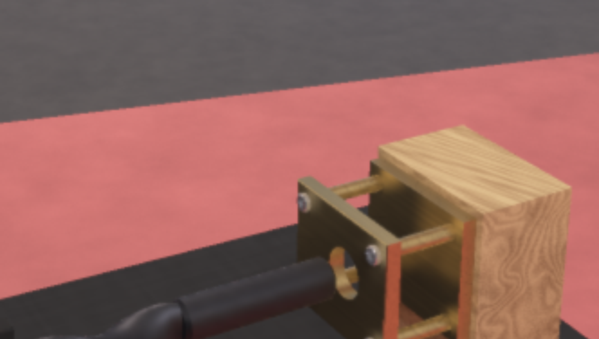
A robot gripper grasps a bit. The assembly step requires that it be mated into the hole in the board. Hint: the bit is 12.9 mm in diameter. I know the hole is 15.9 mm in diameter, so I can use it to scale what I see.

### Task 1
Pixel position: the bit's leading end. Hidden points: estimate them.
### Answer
(327,277)

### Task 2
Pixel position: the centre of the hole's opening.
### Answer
(343,273)

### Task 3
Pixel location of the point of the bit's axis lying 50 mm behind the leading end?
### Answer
(171,324)

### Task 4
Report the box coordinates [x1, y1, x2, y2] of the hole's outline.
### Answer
[329, 247, 358, 299]

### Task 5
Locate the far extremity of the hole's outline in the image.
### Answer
(331,276)

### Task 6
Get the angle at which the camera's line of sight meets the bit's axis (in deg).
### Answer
63°

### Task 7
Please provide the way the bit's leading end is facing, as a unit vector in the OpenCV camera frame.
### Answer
[0.82, -0.18, 0.54]

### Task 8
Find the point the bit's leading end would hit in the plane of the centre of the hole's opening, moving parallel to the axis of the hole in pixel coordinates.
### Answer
(343,272)

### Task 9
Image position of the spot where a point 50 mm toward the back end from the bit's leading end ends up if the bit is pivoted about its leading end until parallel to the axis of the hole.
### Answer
(171,324)

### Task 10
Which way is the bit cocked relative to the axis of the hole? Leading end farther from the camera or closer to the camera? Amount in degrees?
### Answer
0°

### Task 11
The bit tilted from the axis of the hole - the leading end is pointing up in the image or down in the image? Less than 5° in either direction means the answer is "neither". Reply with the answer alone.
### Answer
neither
